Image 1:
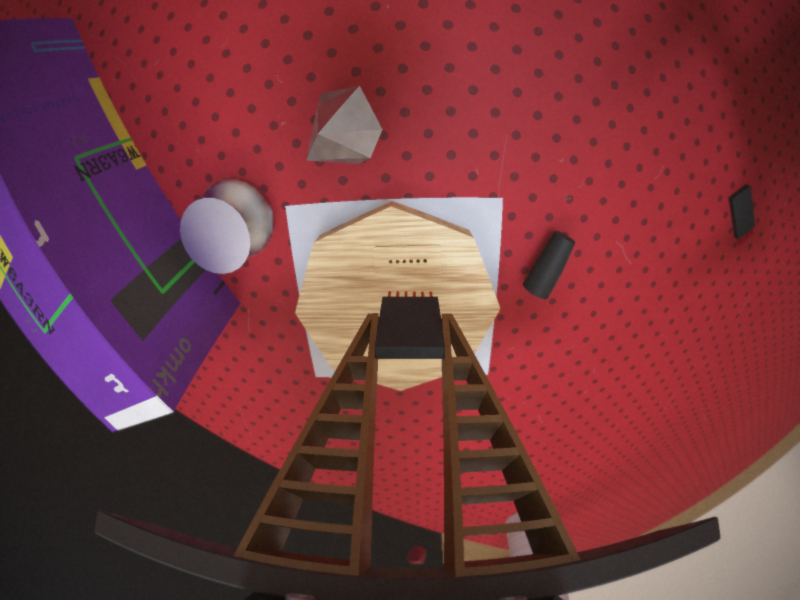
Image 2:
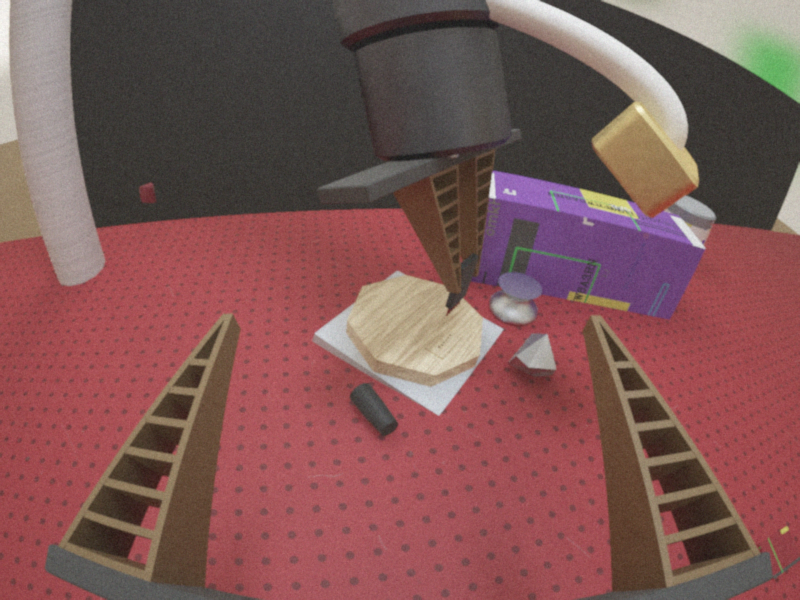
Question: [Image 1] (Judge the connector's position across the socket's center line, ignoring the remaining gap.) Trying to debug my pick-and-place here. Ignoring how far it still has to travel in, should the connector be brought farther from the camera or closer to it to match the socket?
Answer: Closer
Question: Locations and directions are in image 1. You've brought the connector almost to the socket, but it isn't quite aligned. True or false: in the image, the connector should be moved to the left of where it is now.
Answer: True
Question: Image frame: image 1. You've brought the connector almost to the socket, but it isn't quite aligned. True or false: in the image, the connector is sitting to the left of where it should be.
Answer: False
